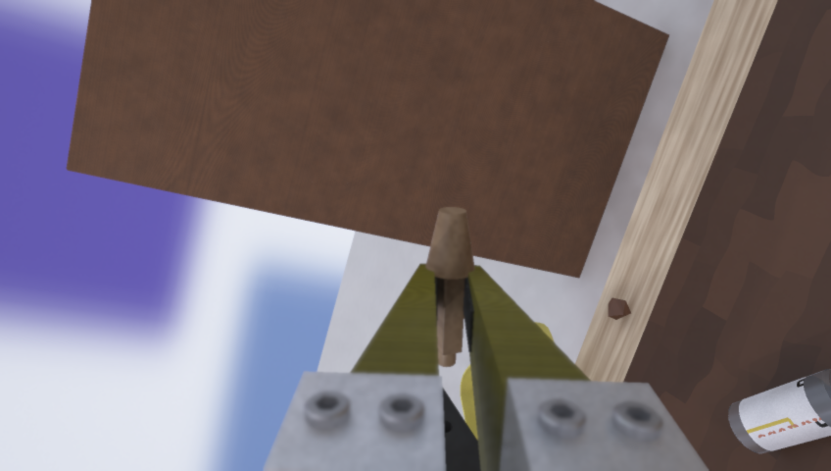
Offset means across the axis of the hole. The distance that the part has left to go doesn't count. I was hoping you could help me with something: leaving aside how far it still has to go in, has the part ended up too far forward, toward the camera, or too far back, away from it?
forward
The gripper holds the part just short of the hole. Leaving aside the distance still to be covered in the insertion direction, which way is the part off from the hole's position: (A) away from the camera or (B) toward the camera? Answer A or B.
B
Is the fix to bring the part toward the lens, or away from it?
Away from the lens, 2.6 mm.
